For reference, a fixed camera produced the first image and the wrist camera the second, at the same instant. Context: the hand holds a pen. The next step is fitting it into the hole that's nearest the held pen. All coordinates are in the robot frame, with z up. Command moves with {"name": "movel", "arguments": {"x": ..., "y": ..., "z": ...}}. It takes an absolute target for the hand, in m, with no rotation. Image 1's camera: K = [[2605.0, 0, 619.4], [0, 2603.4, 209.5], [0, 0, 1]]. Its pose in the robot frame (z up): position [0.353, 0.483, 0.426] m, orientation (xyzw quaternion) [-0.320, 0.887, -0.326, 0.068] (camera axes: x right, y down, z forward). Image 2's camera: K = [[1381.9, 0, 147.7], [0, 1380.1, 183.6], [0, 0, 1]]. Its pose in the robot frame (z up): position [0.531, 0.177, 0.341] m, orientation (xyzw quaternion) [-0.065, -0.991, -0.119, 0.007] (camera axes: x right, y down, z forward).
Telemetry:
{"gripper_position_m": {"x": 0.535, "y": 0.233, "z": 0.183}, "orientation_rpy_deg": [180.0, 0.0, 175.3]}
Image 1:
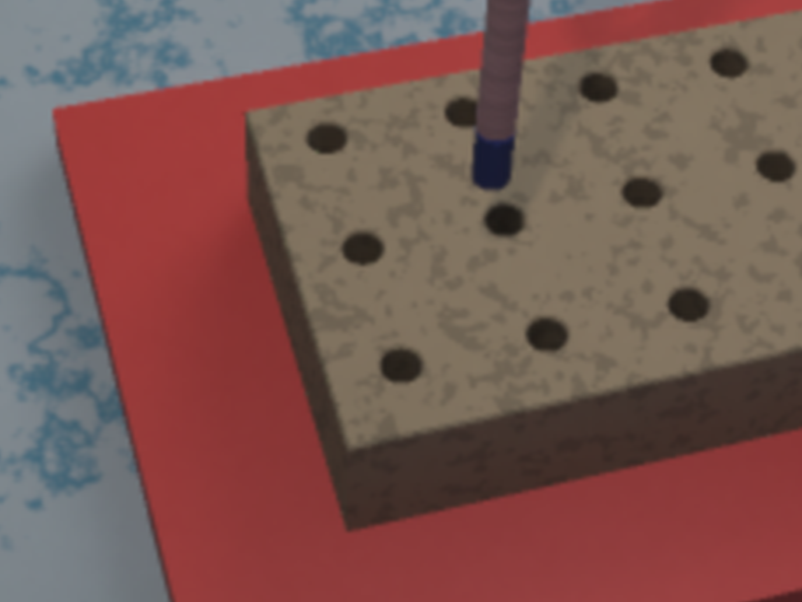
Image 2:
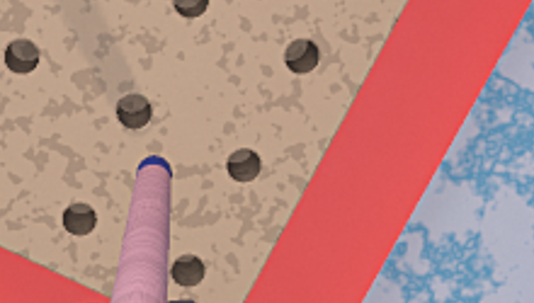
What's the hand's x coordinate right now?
0.535 m

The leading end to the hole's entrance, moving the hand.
{"name": "movel", "arguments": {"x": 0.538, "y": 0.224, "z": 0.161}}
